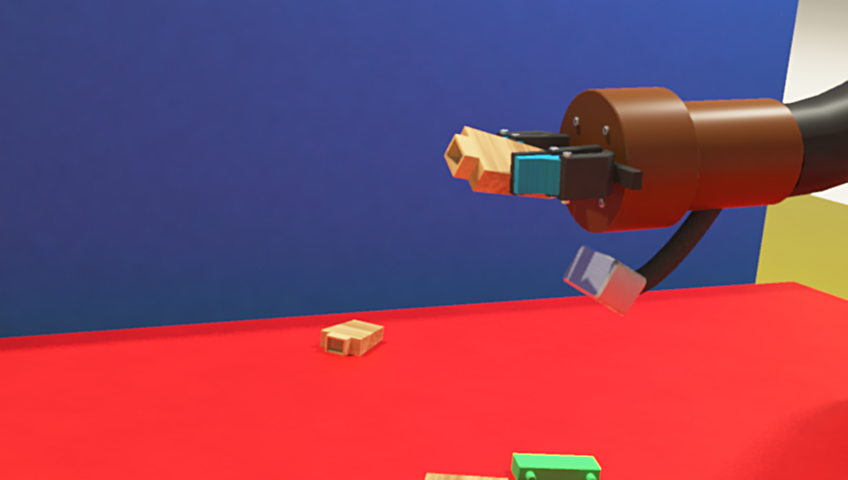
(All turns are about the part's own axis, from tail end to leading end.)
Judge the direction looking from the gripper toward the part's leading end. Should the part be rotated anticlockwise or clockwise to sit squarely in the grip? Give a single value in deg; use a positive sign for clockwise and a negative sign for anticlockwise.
28
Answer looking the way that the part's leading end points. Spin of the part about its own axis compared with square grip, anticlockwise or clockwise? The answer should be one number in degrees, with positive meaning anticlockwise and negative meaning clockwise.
28
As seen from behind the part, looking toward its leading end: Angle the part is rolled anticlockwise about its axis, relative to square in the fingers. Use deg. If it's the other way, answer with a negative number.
28
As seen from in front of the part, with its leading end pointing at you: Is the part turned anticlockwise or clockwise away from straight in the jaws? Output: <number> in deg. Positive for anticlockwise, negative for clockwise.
-28
